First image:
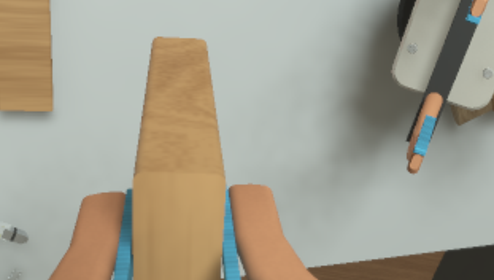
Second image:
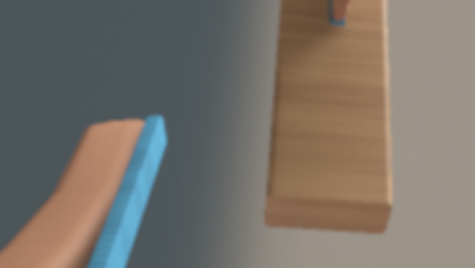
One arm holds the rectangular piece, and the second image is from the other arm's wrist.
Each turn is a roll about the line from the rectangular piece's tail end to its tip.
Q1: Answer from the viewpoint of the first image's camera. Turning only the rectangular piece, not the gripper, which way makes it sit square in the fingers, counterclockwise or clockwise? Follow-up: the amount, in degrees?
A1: 5° counterclockwise

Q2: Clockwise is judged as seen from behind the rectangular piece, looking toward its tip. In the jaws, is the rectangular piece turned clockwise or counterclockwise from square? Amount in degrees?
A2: 5° clockwise

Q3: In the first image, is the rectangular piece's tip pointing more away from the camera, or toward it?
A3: Away

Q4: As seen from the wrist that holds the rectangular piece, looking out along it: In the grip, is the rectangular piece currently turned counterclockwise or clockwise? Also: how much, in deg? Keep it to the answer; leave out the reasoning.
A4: 5° clockwise

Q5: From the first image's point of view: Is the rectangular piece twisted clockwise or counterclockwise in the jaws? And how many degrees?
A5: 5° clockwise
